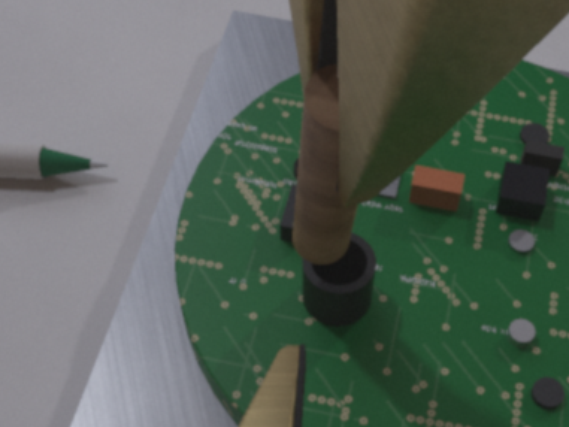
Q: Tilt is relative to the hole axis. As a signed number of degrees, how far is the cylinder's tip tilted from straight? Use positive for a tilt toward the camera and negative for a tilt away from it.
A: -10°
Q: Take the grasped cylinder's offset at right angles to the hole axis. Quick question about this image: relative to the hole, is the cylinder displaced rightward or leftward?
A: It's displaced leftward.
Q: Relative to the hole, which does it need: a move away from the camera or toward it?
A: away
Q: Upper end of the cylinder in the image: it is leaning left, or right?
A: right
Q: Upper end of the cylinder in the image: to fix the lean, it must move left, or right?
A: left
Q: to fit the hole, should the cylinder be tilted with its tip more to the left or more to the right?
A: right
